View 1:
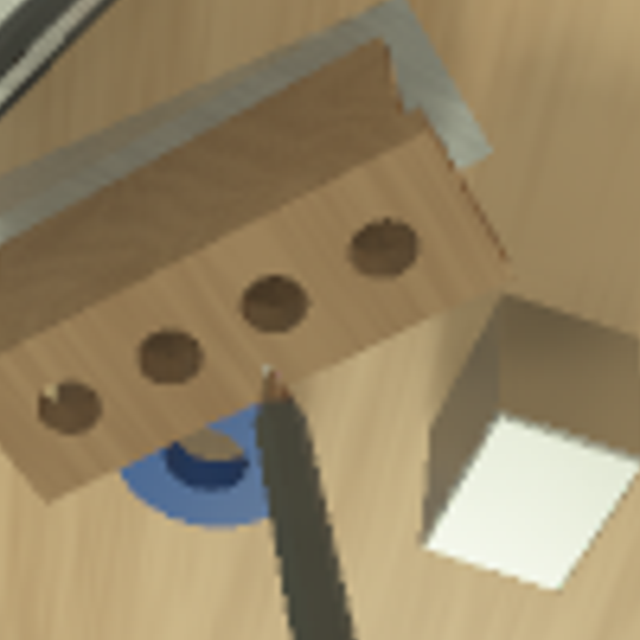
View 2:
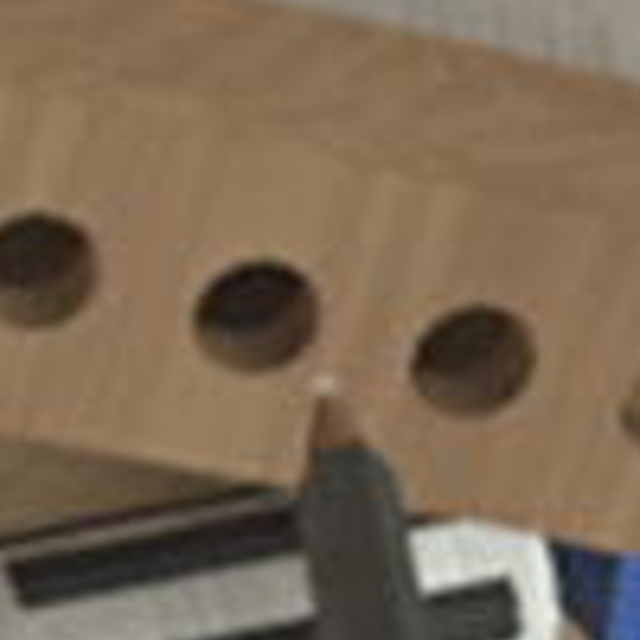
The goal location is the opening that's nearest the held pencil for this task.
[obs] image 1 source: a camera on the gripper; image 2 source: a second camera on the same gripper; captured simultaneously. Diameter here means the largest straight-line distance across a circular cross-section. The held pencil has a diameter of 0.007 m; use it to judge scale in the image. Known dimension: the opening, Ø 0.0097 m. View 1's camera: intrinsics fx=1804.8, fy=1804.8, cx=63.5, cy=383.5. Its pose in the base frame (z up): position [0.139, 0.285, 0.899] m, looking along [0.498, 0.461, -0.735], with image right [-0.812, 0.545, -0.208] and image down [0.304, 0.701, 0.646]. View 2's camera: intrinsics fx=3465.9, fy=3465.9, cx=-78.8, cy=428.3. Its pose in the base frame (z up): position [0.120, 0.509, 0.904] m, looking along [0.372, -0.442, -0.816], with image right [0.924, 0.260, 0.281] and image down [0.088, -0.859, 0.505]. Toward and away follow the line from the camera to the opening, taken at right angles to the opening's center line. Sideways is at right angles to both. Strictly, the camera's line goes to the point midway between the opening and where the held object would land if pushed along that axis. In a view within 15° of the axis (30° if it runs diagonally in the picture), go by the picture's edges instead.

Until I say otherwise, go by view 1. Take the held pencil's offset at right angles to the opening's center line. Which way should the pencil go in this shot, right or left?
It should go right.

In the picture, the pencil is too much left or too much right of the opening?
Too much left

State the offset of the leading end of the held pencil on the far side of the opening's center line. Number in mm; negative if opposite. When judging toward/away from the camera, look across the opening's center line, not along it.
2.3

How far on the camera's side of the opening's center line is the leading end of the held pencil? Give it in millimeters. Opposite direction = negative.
-2.3

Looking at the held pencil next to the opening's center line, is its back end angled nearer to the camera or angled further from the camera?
nearer

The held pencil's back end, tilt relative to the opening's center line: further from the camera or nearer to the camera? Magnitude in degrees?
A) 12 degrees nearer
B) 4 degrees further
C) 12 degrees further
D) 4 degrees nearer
D
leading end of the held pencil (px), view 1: [269, 365]
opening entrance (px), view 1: [274, 304]
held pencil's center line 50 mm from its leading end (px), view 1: [313, 585]
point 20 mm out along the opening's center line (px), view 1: [282, 386]
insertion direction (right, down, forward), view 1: [0.04, -0.57, 0.82]
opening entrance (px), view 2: [257, 318]
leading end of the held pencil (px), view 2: [323, 379]
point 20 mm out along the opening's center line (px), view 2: [308, 449]
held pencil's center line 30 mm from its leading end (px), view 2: [370, 612]
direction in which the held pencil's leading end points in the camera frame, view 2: [0.00, -0.50, 0.87]
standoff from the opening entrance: 11.4 mm
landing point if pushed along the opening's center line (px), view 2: [293, 307]
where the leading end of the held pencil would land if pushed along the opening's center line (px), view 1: [264, 319]
